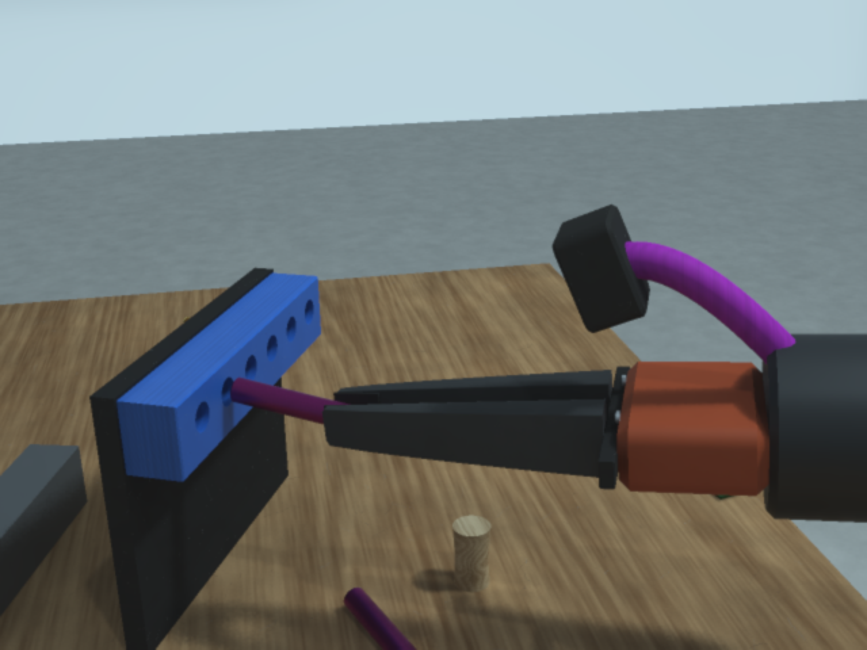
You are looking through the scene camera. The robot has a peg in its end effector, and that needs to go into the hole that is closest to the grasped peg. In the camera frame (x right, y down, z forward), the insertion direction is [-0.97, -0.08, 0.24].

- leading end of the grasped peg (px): [235, 389]
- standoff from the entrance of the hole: 3.6 mm
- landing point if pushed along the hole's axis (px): [227, 388]
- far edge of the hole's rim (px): [234, 392]
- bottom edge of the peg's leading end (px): [232, 400]
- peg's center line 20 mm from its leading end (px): [277, 399]
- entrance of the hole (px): [227, 391]
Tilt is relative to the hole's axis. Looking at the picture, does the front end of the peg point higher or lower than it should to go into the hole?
higher
